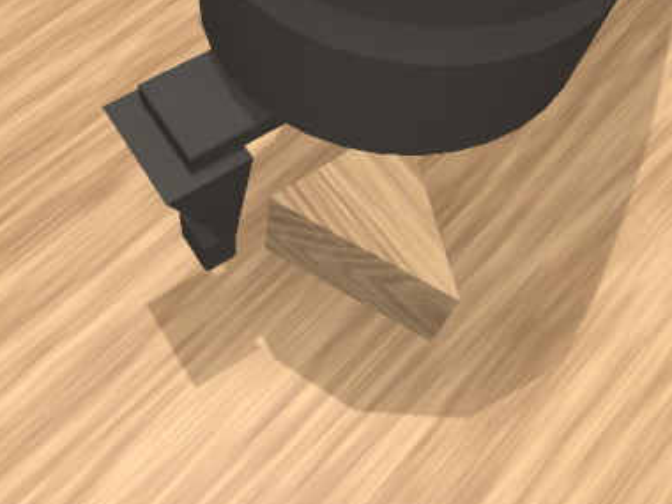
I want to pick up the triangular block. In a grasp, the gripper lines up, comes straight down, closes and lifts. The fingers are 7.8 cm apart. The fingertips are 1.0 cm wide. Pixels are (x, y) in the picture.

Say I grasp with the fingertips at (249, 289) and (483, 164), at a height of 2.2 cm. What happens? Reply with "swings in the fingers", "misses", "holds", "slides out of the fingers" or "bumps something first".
holds
